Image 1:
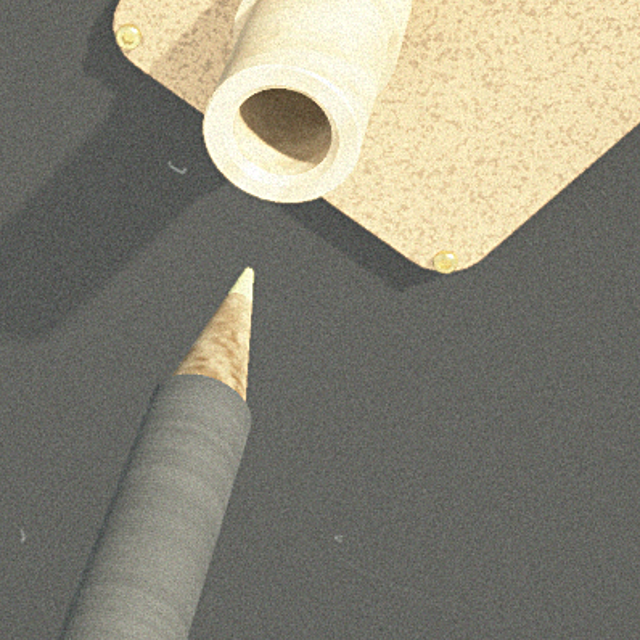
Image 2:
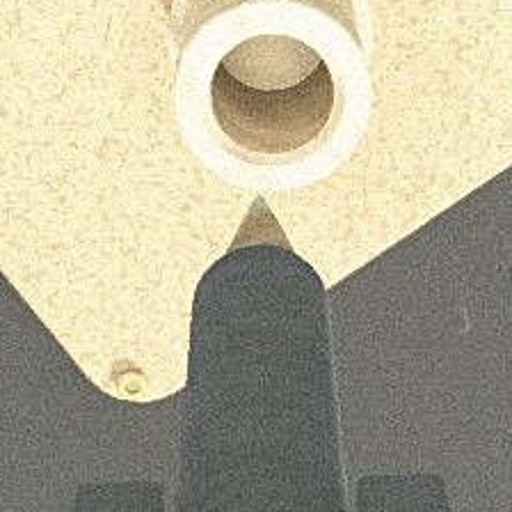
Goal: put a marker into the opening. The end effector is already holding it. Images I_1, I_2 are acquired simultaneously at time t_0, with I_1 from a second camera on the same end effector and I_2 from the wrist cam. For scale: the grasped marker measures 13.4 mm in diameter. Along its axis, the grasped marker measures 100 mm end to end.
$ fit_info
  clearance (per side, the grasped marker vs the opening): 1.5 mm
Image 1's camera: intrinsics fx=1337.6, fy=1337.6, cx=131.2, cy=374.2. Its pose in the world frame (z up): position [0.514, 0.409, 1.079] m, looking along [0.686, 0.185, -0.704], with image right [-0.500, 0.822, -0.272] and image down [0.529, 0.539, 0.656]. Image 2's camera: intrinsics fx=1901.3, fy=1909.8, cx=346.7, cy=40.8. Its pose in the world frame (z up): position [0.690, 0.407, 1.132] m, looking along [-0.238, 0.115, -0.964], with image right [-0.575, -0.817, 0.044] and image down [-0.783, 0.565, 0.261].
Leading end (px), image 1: (248, 271)
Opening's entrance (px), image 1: (280, 137)
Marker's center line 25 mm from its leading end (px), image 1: (209, 386)
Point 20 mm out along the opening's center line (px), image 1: (254, 207)
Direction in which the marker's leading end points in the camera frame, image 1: [0.27, -0.65, 0.71]
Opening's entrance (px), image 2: (271, 97)
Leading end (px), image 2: (259, 201)
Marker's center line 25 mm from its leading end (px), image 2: (260, 288)
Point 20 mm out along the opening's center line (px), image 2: (272, 145)
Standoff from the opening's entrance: 34.6 mm
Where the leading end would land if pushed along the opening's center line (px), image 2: (259, 109)
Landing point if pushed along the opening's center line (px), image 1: (293, 143)
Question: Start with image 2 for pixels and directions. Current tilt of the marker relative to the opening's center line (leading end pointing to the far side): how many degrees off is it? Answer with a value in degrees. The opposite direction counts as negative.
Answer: -0.3
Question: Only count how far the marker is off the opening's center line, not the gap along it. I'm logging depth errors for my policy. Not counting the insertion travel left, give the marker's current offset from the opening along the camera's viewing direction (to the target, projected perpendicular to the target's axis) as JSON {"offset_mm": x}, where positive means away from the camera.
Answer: {"offset_mm": 1.7}
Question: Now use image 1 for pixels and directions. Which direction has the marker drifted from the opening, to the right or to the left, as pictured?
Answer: It has drifted to the right.
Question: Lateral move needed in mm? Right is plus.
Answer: -2.3 mm
